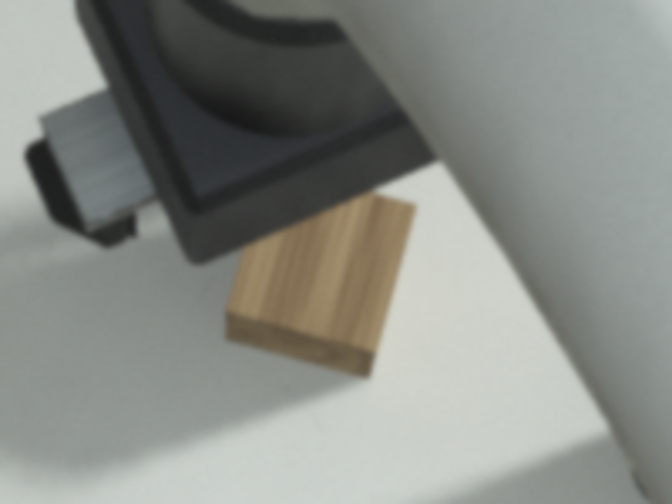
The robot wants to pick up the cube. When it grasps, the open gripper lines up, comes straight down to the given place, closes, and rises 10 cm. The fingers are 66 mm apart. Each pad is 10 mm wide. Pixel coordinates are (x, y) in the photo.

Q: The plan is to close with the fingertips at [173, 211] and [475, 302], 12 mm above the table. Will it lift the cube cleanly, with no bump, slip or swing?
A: Yes
